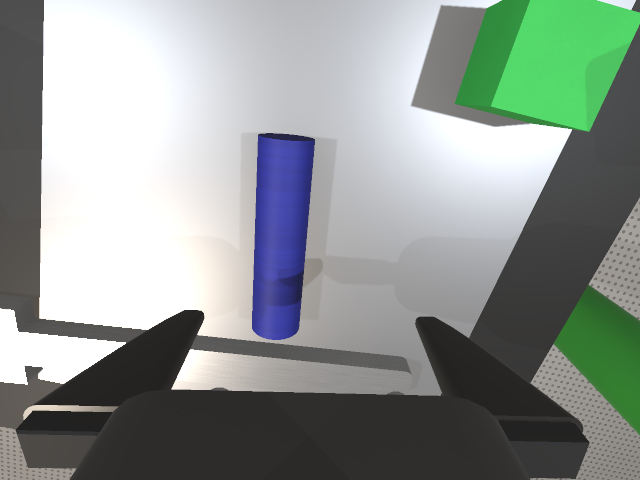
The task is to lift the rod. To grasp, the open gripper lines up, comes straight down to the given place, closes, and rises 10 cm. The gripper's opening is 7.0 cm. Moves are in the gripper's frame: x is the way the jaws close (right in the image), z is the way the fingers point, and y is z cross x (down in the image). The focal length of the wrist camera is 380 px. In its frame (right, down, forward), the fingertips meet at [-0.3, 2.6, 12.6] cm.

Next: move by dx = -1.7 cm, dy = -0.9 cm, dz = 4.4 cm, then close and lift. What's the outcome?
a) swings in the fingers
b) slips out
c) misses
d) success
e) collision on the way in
b

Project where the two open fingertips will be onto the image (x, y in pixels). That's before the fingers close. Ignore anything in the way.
[192, 239] and [355, 244]
